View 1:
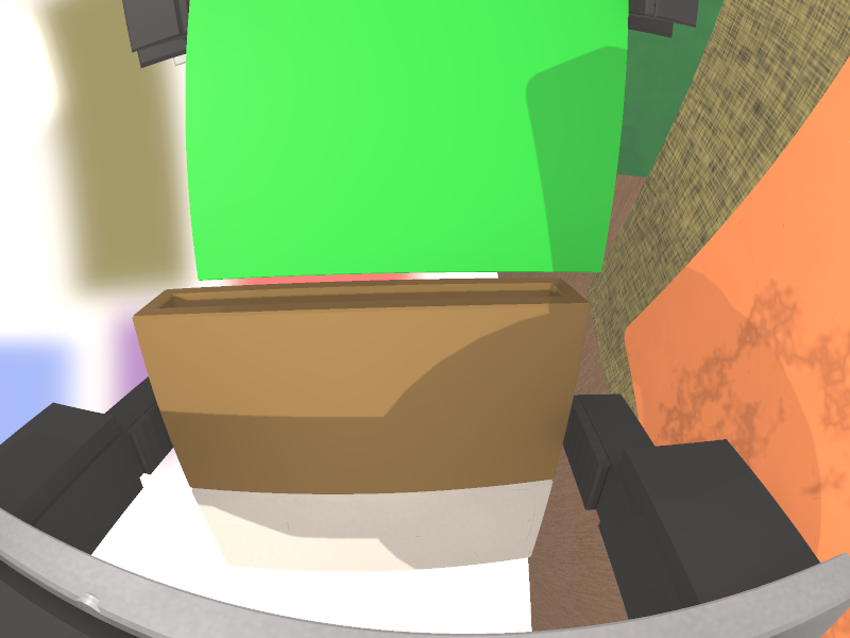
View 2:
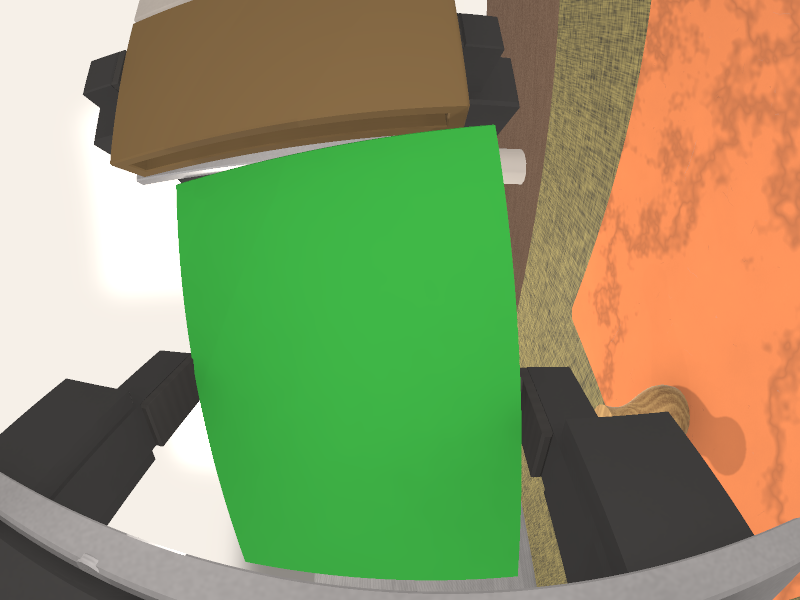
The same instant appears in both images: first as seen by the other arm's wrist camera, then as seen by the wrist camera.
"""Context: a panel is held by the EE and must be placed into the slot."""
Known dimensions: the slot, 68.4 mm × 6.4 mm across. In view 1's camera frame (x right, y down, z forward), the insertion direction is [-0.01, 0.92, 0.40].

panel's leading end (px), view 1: [412, 268]
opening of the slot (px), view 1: [354, 293]
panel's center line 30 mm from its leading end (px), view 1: [420, 72]
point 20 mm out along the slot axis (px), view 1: [349, 167]
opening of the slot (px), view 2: [272, 138]
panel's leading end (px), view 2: [318, 152]
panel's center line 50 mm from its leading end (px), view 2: [345, 409]
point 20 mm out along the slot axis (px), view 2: [273, 237]
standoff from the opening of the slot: 4.1 mm
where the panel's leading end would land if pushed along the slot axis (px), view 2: [318, 133]
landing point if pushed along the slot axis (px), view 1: [412, 293]
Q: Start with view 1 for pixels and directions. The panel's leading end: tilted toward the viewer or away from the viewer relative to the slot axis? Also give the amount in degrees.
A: away, 1 degree
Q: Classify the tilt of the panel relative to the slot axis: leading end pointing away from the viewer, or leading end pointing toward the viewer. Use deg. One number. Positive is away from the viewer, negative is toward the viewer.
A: +1
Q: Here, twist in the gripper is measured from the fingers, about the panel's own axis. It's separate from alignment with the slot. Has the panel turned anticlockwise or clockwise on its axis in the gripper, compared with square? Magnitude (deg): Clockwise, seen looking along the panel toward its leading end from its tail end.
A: anticlockwise, 5 degrees
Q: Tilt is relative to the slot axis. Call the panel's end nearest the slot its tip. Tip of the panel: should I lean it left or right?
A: Right.
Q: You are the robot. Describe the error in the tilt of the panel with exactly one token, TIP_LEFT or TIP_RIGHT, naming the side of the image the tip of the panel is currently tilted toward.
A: TIP_LEFT
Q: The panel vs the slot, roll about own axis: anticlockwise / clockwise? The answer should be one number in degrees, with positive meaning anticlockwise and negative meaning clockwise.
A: +6
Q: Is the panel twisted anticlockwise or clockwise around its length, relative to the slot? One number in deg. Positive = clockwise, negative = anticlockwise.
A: -6
